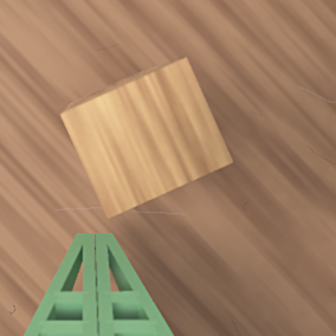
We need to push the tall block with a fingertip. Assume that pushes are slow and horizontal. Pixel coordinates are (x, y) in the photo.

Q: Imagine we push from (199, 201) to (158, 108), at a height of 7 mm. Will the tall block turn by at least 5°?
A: Yes.
